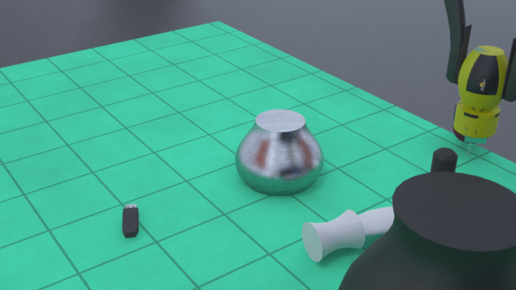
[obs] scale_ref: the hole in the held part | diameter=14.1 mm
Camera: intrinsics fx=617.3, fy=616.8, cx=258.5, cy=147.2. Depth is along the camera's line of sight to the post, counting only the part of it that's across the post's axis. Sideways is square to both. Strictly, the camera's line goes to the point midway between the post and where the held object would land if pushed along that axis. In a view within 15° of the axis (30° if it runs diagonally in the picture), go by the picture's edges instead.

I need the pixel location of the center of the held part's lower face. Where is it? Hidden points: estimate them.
[474, 128]
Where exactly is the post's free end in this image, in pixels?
[446, 151]
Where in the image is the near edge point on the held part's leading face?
[473, 137]
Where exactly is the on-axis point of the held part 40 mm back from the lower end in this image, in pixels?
[488, 55]
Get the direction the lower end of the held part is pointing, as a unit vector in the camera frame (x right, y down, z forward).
[0.00, 0.87, 0.49]
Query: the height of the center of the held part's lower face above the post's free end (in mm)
19.4 mm
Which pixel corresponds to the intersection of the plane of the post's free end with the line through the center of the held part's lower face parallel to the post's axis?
[468, 161]
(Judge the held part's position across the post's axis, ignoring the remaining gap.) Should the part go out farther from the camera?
Yes
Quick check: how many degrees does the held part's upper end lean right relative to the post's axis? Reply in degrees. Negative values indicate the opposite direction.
0
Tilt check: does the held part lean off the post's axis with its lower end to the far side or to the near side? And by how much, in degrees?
0 degrees
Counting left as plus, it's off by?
-11.9 mm
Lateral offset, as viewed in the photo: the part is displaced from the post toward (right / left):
Right
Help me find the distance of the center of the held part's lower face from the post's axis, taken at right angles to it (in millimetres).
13.6 mm
